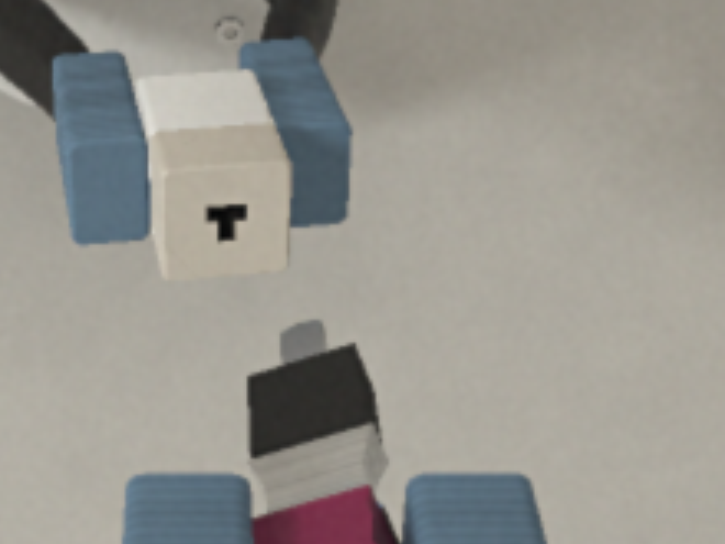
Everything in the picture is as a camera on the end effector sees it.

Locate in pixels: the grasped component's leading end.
x=306, y=328
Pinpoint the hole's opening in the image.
x=226, y=223
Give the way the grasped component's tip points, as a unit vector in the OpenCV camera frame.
[0.01, -0.55, 0.83]
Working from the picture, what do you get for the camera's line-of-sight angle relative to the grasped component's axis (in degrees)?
34.9°
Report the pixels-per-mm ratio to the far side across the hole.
7.5
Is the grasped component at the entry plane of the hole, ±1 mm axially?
no
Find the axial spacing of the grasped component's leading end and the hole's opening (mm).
36 mm
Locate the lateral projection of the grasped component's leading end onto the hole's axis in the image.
x=286, y=414
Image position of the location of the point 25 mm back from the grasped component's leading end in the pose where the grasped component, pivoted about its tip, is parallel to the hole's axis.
x=368, y=505
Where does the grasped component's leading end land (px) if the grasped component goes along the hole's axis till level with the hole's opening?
x=241, y=146
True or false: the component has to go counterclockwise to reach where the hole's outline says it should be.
False.
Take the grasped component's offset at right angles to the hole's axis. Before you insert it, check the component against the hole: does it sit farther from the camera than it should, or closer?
Closer
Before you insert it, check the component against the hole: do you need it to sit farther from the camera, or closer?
Farther
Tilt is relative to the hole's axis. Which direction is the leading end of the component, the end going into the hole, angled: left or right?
right
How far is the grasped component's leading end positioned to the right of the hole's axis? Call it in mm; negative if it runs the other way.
4
